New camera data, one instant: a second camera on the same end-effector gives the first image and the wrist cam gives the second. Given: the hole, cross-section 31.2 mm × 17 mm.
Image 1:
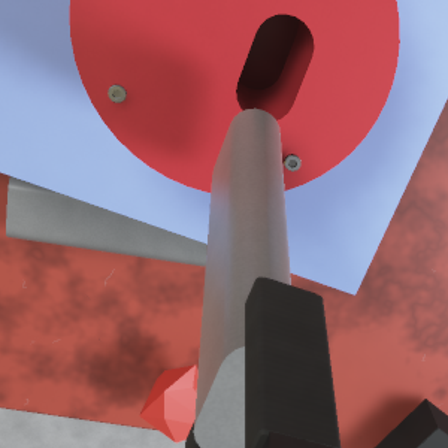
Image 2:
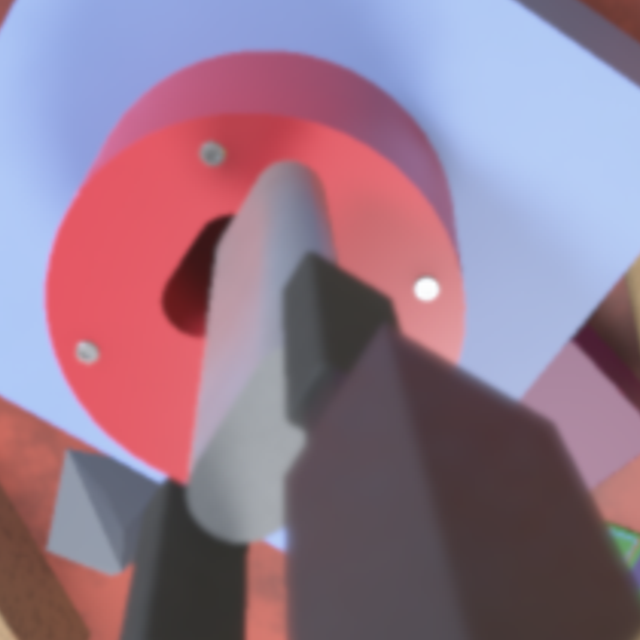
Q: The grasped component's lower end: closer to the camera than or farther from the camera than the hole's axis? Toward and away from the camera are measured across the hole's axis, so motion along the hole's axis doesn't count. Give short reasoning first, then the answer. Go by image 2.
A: Tip at [271, 227], hole at [216, 277]
Gap along the axis ≈ 16.4 mm
Pushed straight in, it lands at [276, 197]
Its miss has a component of 92.0 px closer to the camera
Scale that way ≈ 4.44 px/mm
Offset = 92.0 / 4.44 = 20.7 mm
Final answer: Closer
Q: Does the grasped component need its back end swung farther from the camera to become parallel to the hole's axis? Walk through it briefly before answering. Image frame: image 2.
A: If it were straight, the grasped component would be seen about 22° from end-on
It's seen about 14° from end-on
Its back end leans 22 - 14 = 8° closer to the camera, so its tip points farther from the camera
Final answer: Yes
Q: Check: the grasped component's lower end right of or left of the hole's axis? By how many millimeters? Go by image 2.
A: 8.4 mm right
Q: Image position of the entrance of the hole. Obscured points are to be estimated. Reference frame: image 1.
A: [275, 69]
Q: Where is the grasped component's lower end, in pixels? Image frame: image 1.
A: [246, 155]
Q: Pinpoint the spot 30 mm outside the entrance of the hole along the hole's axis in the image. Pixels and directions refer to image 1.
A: [283, 92]
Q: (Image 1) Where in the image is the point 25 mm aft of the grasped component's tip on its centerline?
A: [245, 196]
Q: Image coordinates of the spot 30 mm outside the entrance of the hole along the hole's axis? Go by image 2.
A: [200, 340]
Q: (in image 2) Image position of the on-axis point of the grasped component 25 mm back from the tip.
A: [271, 261]
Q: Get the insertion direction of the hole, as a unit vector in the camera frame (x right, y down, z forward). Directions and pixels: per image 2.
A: [0.03, -0.48, 0.88]
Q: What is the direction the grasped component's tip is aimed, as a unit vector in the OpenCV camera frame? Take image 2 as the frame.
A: [-0.05, -0.36, 0.93]
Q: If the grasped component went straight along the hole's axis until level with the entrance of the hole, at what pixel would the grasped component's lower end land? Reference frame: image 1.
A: [243, 139]
